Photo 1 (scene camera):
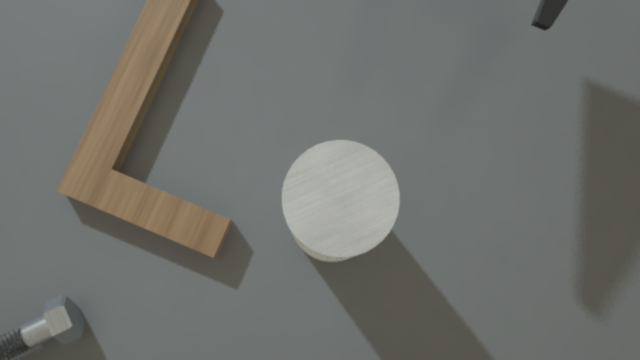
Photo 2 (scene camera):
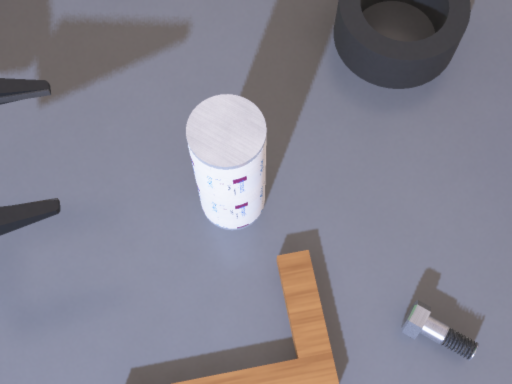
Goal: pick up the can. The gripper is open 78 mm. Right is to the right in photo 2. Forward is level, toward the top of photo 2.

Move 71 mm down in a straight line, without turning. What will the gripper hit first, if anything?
Nothing
